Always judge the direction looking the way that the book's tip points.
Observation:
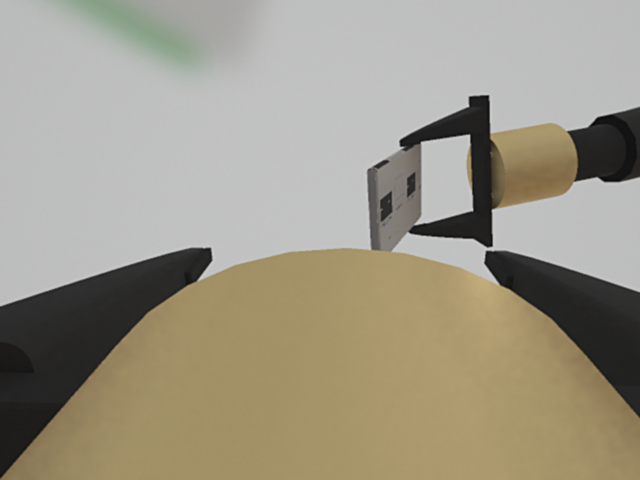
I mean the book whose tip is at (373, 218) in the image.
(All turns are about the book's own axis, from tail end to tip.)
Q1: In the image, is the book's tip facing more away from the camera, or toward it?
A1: toward
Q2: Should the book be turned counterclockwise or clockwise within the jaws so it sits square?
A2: clockwise
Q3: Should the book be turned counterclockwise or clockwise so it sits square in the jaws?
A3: clockwise
